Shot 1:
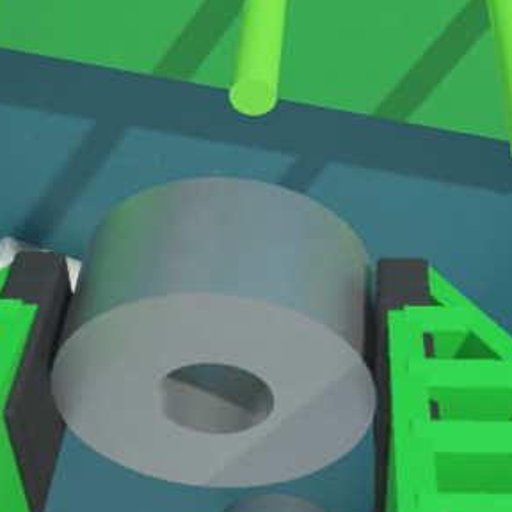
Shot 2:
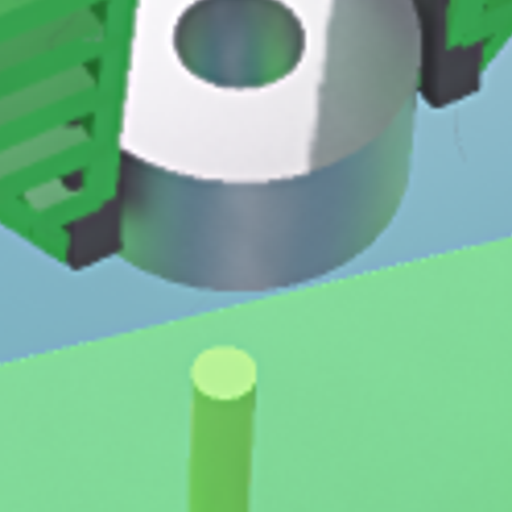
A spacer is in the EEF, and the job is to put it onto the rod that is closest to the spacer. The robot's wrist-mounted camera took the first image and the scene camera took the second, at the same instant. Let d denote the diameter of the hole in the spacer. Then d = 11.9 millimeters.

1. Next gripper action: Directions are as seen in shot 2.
It's lined up and straight, so push it straight on.
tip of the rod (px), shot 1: (252, 97)
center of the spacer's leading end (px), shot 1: (229, 281)
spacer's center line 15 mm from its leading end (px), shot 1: (215, 394)
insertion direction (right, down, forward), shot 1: [0.01, -0.64, 0.77]
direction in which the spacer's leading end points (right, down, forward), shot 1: [0.01, -0.64, 0.77]
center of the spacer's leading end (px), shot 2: (234, 153)
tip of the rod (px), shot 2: (224, 372)
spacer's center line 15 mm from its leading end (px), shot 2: (239, 43)
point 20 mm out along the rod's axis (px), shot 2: (230, 242)
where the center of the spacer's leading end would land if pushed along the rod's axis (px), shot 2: (224, 372)
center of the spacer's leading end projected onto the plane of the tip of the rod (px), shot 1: (252, 96)

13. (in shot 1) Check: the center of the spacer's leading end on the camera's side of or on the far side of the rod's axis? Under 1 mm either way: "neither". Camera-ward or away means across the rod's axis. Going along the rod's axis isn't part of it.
neither
